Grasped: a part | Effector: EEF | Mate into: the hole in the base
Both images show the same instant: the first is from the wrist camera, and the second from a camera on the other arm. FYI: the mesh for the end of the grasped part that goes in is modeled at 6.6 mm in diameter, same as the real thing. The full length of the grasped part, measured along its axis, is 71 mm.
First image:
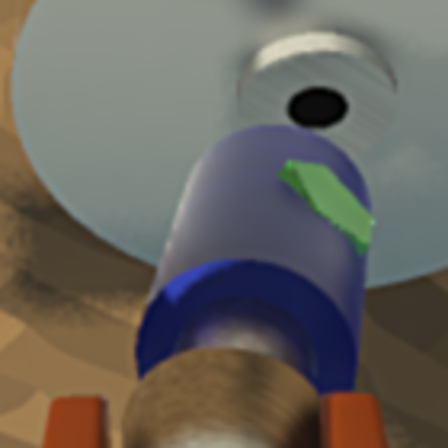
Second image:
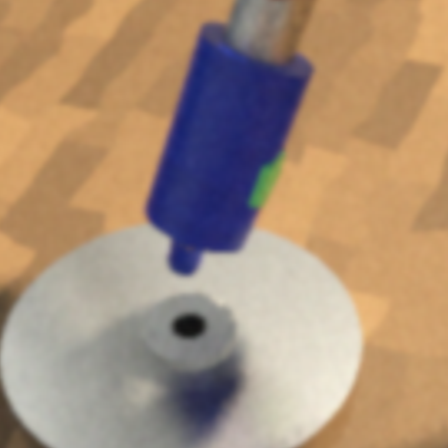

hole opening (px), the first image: [317, 108]
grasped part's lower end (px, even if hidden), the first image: [284, 177]
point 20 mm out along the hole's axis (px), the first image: [326, 248]
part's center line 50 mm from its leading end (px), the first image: [232, 418]
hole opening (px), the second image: [189, 326]
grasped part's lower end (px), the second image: [180, 269]
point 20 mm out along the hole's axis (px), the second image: [180, 242]
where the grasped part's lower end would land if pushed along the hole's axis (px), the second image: [184, 311]
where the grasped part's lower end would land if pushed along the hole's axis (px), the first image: [281, 106]

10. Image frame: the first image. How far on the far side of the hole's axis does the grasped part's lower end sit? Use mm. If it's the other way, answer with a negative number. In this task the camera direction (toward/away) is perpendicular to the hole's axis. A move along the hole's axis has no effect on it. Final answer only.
-0.6

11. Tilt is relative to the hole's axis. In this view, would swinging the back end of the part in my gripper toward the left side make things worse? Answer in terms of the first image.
Yes

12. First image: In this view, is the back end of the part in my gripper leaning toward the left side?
Yes

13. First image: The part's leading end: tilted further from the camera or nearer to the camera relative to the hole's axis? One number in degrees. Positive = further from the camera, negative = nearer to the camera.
25
